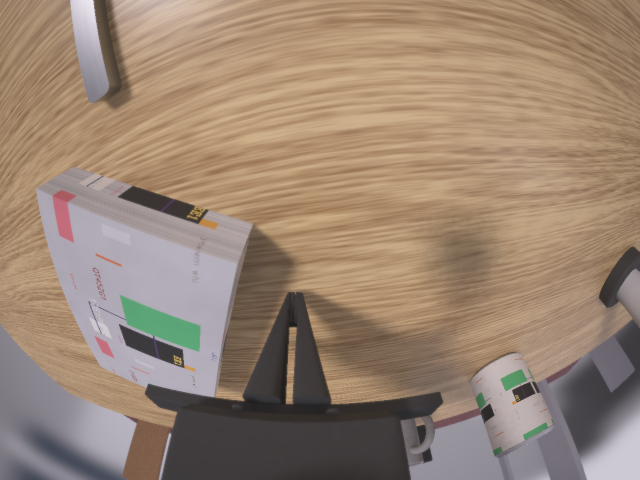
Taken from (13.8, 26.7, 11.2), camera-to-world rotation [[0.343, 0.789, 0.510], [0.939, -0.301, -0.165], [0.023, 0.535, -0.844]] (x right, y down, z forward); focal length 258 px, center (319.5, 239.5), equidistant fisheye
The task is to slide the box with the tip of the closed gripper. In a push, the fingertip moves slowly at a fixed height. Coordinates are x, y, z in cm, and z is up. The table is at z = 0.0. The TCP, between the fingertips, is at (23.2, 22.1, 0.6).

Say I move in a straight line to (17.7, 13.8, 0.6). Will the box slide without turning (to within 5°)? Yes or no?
No

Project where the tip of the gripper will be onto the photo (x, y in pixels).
(139, 261)

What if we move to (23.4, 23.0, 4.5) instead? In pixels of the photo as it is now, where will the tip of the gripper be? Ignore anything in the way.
(312, 349)

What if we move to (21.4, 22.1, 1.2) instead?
(281, 280)
